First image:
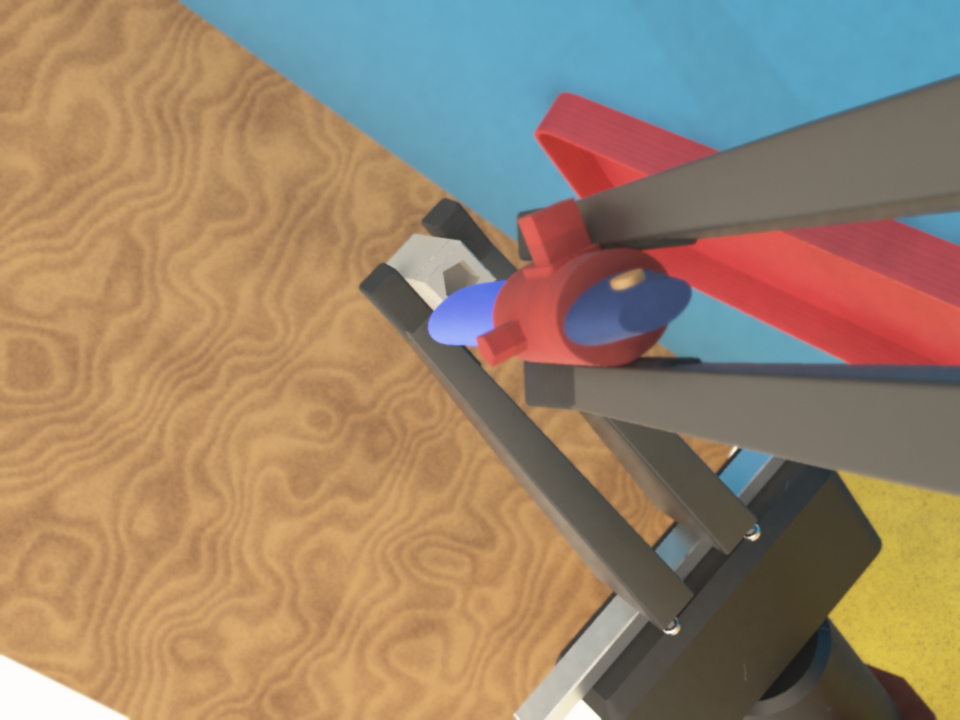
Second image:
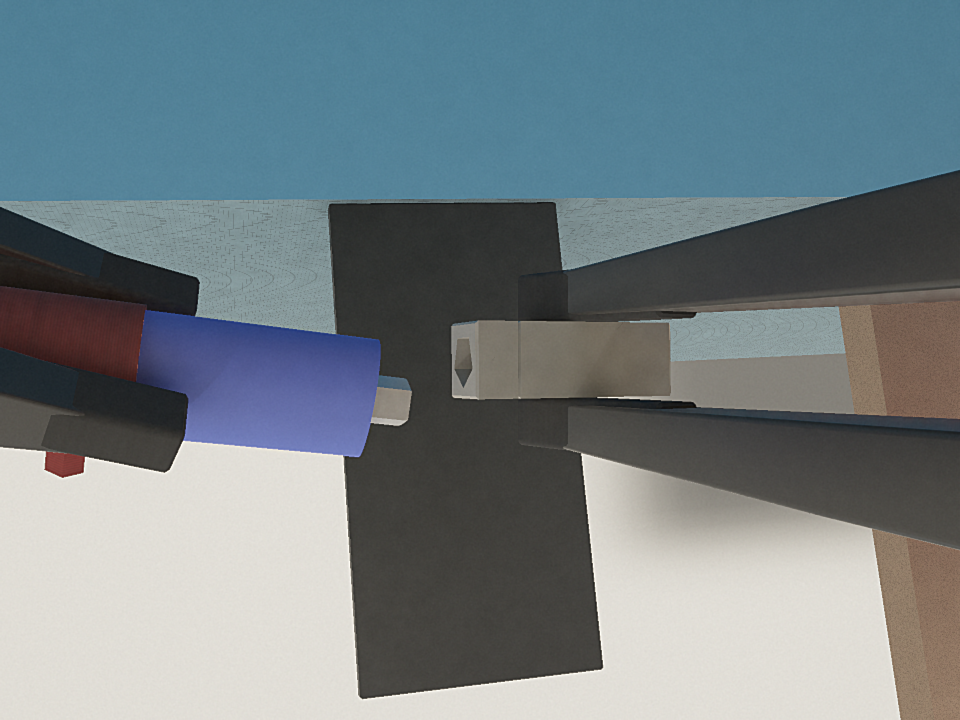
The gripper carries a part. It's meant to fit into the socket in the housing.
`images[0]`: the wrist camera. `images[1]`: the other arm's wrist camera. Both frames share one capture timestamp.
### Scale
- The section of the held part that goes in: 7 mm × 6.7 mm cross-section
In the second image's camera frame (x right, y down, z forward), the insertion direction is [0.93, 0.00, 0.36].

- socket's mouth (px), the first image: [460, 280]
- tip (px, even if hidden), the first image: [460, 313]
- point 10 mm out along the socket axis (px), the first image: [477, 285]
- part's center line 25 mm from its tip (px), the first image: [514, 311]
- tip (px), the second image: [405, 403]
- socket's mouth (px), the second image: [463, 360]
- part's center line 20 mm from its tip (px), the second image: [266, 388]
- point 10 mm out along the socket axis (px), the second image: [399, 360]
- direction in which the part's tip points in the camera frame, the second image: [0.95, 0.12, 0.30]
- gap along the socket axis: 9.5 mm
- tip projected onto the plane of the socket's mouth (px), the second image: [466, 402]
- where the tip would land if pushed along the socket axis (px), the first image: [444, 308]
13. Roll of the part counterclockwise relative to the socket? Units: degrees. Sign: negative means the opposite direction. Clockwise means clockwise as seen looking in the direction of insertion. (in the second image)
-23.9
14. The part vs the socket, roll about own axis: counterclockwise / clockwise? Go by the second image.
clockwise
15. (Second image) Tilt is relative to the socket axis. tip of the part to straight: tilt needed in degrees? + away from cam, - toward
+3.6°
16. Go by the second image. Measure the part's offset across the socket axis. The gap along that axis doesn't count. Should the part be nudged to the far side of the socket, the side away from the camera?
Yes
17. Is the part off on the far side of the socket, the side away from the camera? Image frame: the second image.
No
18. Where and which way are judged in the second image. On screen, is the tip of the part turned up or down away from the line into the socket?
down
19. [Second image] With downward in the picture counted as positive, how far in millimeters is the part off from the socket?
+6.3 mm
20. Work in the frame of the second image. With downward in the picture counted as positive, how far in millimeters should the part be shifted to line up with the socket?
-6.3 mm
